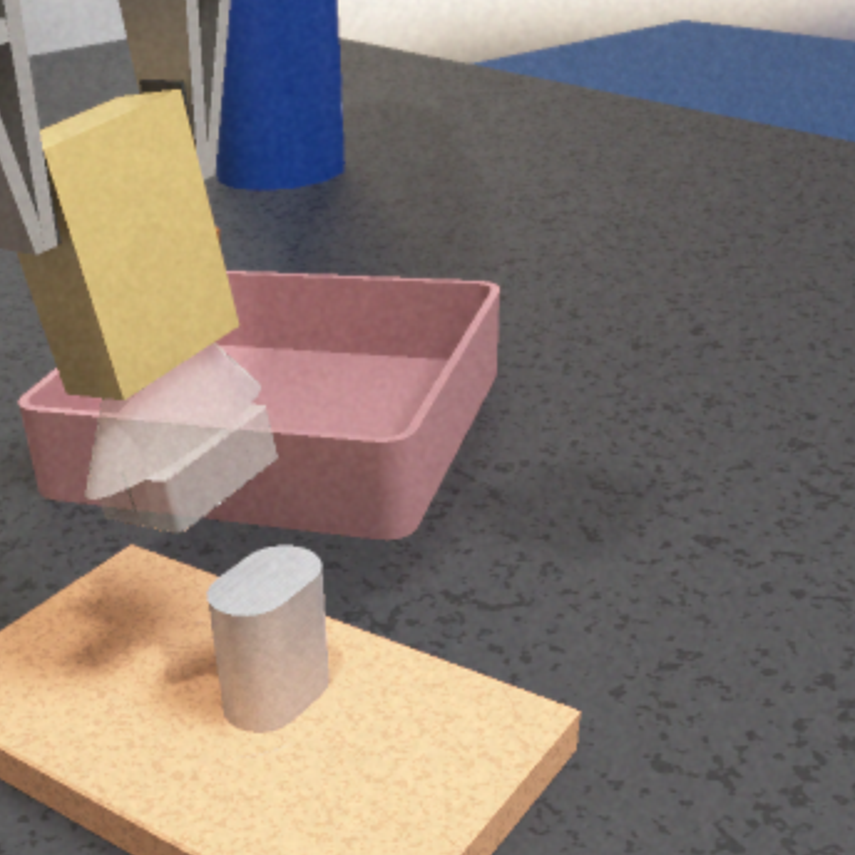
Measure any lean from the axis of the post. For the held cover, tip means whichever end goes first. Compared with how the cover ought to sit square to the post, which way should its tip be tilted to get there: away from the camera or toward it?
Away from the camera

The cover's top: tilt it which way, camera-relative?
Toward the camera.

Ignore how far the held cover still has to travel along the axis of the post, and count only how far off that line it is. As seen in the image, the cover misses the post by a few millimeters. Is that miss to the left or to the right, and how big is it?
To the left, 11.2 mm

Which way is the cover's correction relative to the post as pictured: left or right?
Right

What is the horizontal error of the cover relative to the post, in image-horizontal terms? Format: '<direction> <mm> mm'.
left 11.2 mm

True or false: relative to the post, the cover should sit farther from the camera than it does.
False

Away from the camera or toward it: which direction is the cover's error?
Away from the camera.

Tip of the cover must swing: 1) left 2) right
1

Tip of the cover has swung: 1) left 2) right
2

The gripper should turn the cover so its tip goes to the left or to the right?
So the tip goes to the left.
